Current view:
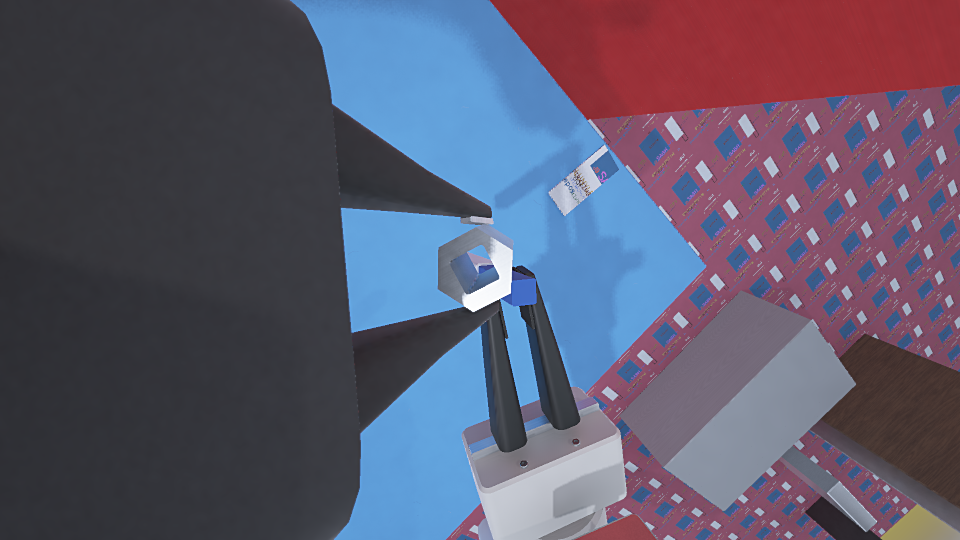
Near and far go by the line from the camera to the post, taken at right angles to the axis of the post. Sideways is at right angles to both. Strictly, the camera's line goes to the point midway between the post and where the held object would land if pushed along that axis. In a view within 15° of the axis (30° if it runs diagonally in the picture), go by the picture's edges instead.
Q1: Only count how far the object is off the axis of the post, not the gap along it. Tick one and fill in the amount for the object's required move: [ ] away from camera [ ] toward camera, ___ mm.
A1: Away from camera, 27 mm
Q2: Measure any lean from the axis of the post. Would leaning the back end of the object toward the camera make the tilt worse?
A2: Yes
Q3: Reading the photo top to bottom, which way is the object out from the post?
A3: Toward the top
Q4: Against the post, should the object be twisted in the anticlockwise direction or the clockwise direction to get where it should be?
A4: clockwise
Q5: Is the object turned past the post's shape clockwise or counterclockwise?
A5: counterclockwise
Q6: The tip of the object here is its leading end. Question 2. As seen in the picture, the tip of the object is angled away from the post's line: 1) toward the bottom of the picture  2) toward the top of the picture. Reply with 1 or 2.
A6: 2
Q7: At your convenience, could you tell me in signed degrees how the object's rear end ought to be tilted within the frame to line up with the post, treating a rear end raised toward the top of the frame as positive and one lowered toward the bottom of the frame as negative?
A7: +9°
